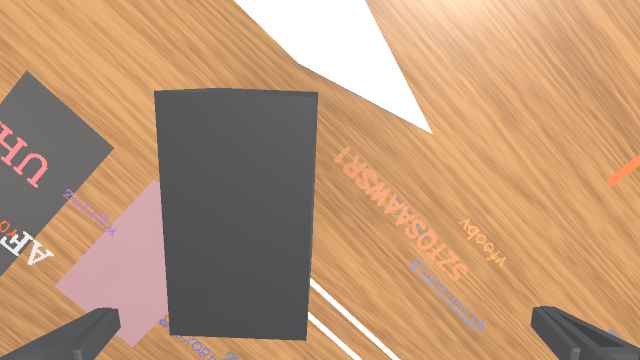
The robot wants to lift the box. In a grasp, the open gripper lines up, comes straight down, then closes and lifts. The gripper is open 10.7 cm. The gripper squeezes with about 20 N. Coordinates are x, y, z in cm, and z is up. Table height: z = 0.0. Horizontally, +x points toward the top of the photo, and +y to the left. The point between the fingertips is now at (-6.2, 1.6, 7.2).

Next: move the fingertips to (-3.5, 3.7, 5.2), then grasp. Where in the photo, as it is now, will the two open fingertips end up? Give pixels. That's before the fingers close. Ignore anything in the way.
(73, 195) and (436, 193)

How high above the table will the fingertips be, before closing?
5.2 cm

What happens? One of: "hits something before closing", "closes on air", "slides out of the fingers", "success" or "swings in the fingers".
success
